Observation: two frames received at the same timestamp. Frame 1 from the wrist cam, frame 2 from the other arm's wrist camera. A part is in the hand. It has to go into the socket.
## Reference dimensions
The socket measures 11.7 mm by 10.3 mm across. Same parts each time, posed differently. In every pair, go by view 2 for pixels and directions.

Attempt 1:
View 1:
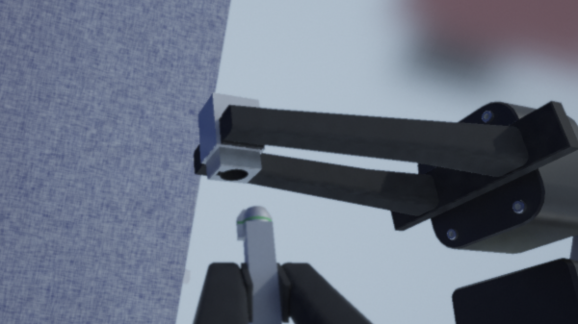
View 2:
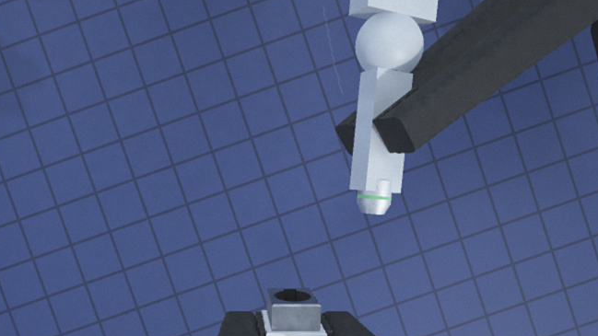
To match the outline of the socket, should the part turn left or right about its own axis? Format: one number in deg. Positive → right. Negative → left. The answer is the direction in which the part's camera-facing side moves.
-19
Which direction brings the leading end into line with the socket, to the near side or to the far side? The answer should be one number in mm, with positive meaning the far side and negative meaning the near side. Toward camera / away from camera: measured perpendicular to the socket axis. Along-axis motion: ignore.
-9.6
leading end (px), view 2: x=372, y=213
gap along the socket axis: 22.2 mm

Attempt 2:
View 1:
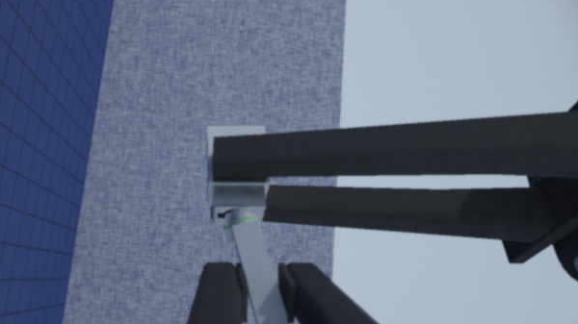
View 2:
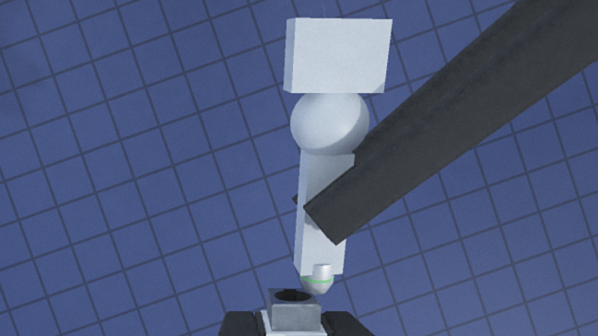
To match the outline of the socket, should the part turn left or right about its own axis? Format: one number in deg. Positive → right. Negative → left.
-7
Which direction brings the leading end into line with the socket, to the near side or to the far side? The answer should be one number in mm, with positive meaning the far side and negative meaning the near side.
-1.2
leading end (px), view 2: x=315, y=289
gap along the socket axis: 1.9 mm

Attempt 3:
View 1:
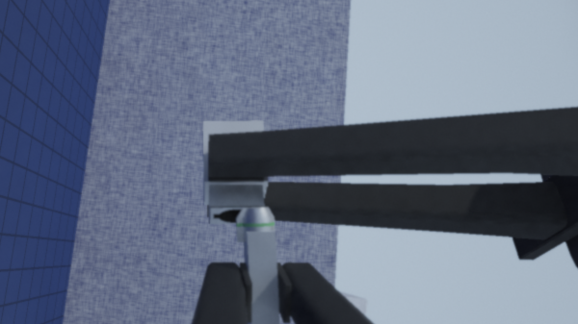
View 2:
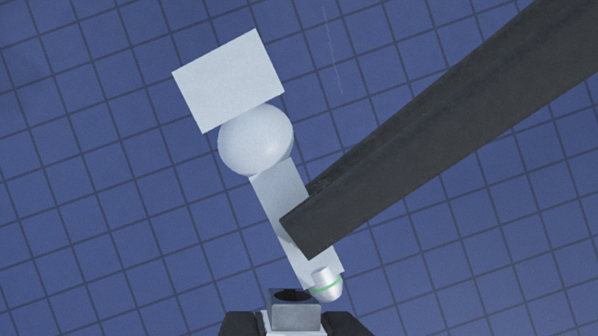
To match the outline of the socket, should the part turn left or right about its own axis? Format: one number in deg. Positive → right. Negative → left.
1
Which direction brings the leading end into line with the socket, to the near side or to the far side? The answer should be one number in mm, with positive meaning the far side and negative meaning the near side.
3.6
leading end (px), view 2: x=331, y=296
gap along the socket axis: 1.5 mm

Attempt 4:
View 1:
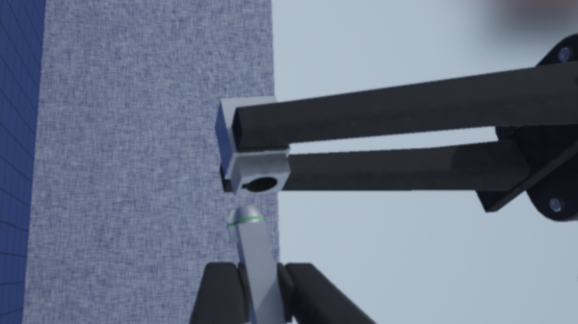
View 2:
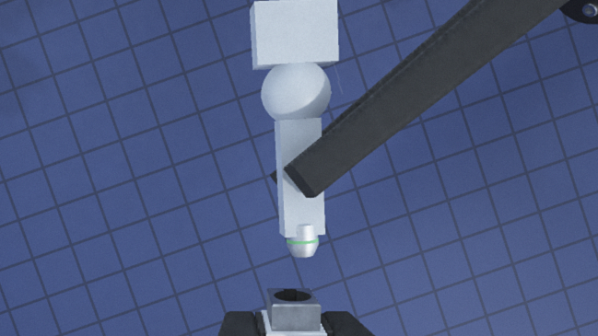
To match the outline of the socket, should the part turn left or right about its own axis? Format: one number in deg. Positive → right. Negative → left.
-5
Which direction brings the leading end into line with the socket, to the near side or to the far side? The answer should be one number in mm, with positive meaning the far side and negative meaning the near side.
-8.5
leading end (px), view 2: x=302, y=254
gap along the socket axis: 9.7 mm
